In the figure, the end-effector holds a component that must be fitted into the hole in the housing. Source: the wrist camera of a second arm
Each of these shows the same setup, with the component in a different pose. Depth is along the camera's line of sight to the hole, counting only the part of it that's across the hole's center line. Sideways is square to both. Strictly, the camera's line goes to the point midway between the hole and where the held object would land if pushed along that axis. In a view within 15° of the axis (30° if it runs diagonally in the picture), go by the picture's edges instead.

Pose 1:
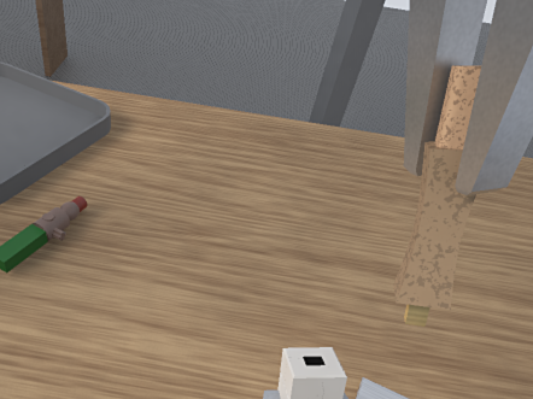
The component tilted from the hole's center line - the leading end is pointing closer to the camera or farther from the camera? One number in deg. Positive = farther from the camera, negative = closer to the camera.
-2.1

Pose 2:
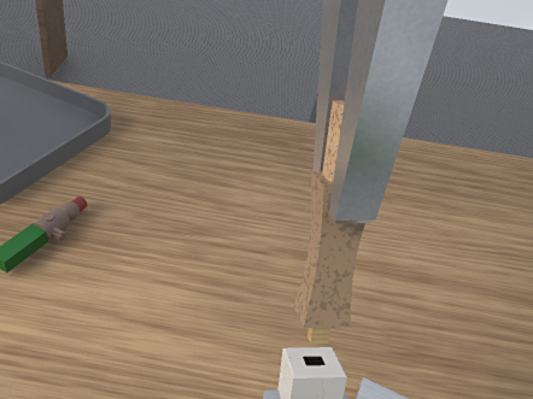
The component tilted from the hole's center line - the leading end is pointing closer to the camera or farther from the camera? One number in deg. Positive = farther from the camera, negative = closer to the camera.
0.0

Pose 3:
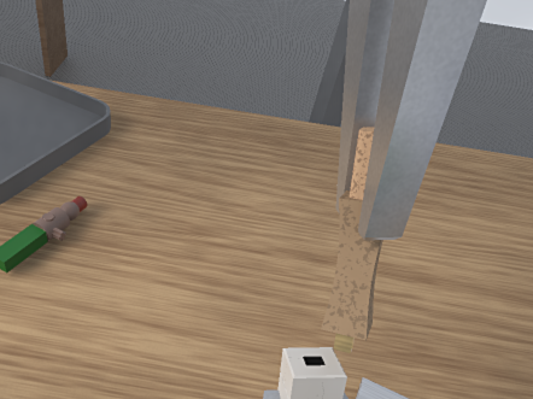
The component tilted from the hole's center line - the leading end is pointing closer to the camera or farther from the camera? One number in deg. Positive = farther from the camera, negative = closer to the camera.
-2.9

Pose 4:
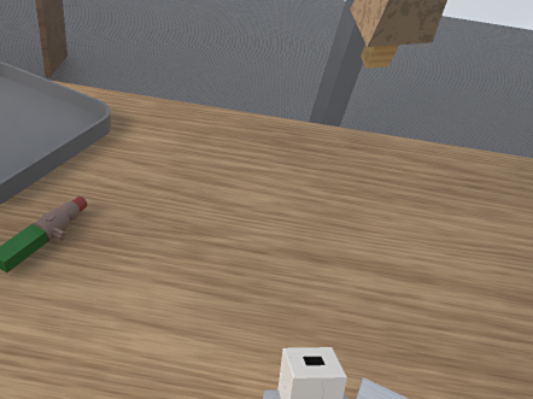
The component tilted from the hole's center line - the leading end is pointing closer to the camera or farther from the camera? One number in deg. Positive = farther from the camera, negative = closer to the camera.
+32.7
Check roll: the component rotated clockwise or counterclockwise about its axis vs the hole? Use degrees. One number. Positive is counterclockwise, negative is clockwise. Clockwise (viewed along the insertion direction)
+6.6

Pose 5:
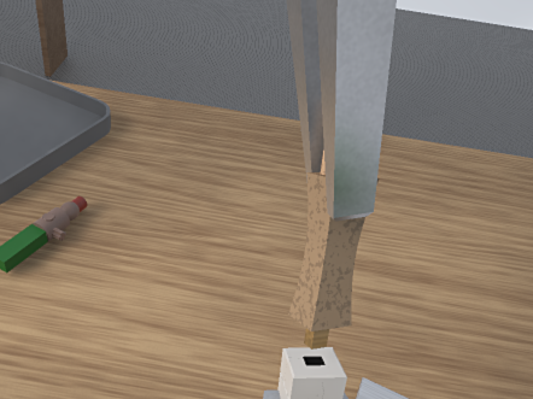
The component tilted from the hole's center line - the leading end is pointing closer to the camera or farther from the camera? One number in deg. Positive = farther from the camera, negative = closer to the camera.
-8.4

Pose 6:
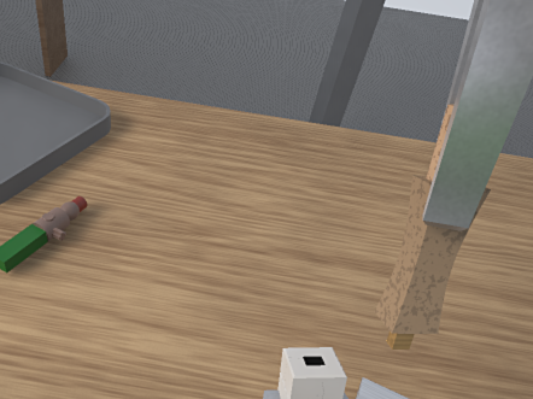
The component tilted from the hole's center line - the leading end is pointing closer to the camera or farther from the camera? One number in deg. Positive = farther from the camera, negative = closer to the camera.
-2.2

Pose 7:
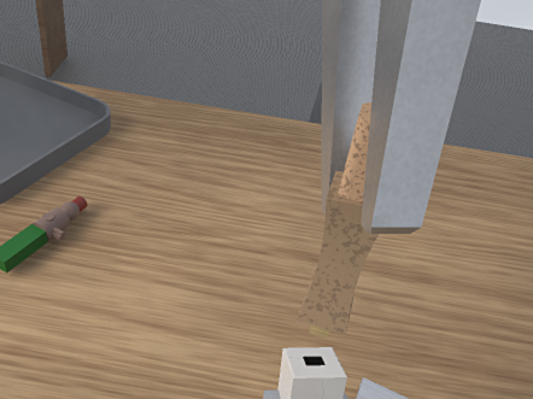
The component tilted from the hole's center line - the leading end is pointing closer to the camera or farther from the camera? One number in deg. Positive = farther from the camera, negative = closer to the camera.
+16.3

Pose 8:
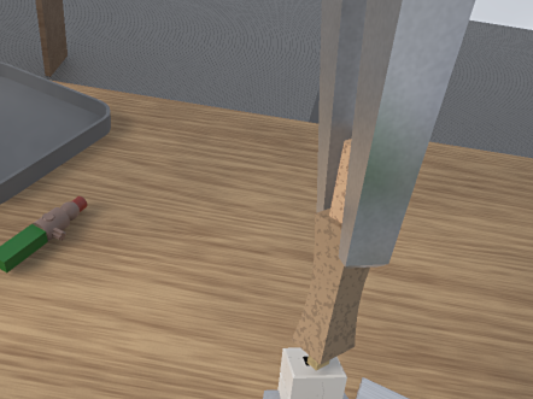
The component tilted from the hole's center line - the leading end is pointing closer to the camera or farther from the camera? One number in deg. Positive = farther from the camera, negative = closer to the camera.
+7.1
